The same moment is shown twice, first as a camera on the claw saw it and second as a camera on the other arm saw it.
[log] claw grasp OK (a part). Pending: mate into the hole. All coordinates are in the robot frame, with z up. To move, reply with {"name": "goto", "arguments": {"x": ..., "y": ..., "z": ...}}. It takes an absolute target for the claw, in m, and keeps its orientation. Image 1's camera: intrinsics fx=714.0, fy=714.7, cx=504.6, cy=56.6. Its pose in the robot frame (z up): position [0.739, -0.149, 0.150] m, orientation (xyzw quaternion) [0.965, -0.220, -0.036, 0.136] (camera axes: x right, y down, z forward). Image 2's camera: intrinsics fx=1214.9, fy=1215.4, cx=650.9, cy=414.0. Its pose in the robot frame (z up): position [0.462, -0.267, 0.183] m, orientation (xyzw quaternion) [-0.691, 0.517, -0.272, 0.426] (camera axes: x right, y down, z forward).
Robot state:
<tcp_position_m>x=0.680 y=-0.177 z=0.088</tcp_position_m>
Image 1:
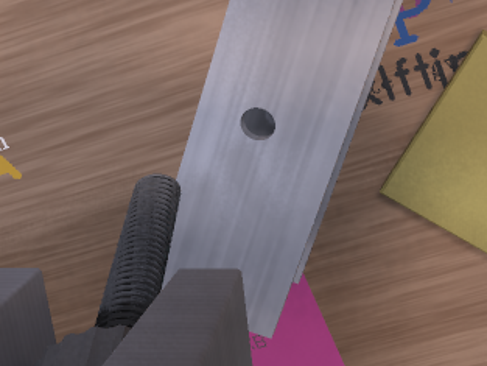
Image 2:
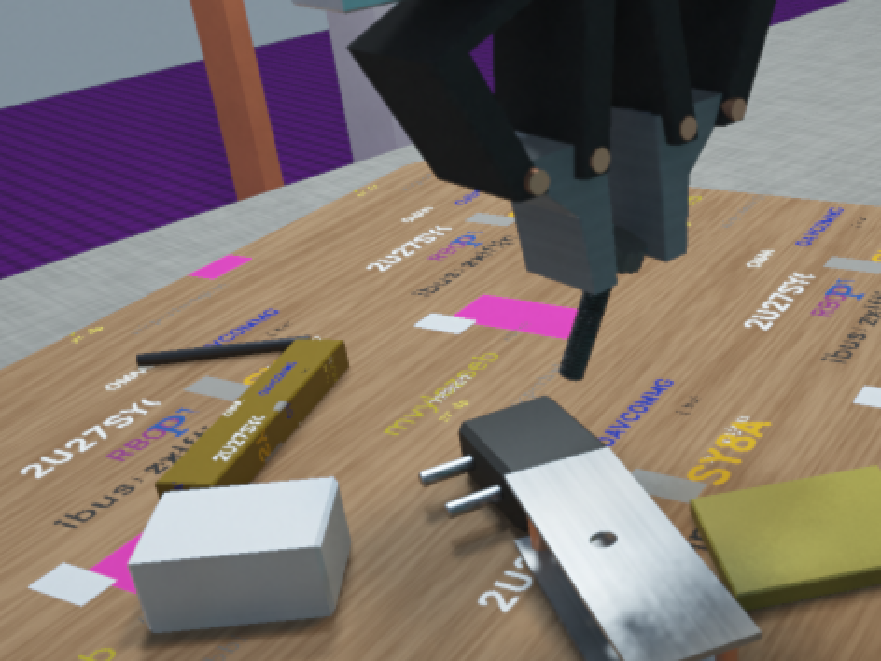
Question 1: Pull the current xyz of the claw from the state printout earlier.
x=0.680 y=-0.177 z=0.088
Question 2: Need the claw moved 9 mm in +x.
{"name": "goto", "arguments": {"x": 0.689, "y": -0.177, "z": 0.088}}
